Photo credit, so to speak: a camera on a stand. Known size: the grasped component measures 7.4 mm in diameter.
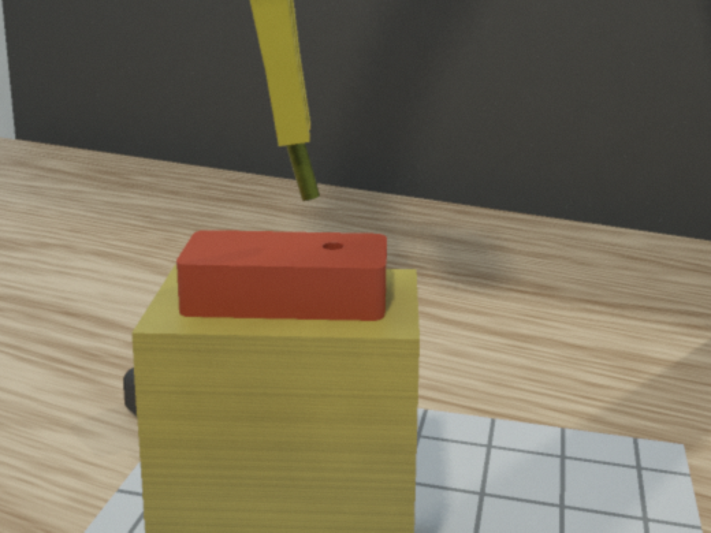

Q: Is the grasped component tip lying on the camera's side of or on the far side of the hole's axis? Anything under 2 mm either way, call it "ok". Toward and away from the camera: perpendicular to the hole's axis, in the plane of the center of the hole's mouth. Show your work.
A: Lower end at [311, 198], hole at [332, 245]
Gap along the axis ≈ 15.9 mm
Pushed straight in, it lands at [311, 235]
Its miss has a component of 9.8 px away from the camera
Scale that way ≈ 0.98 px/mm
Offset = 9.8 / 0.98 = 10.0 mm
Answer: Far side
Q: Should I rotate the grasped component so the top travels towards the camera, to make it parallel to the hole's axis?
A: Yes
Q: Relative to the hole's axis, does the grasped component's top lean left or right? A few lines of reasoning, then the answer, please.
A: Lower end at [311, 198]
20 mm back along its center line: [297, 149]
If it were straight, that would be at [310, 149]
The difference has a component of 13.7 px left
At about 2.58 px/mm, that's 13.7 / 2.58 = 5.3 mm
Its top leans asin(5.3 / 20) = 15° that way, so its lower end points right
Answer: Left
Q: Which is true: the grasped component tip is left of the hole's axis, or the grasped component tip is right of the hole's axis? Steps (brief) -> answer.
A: Lower end at [311, 198], hole at [332, 245]
Gap along the axis ≈ 15.9 mm
Pushed straight in, it lands at [311, 235]
Its miss has a component of 21.6 px left
Scale that way ≈ 2.55 px/mm
Offset = 21.6 / 2.55 = 8.5 mm
Answer: Left
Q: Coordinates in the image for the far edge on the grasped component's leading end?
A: [311, 196]
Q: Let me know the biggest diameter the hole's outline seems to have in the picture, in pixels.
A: 21
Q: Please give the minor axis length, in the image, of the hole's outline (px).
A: 8
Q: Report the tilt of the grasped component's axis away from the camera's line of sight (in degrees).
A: 79
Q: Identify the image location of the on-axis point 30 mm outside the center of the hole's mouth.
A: [332, 171]
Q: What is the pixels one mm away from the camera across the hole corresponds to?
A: 1.0
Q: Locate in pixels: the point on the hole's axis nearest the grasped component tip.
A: [332, 206]
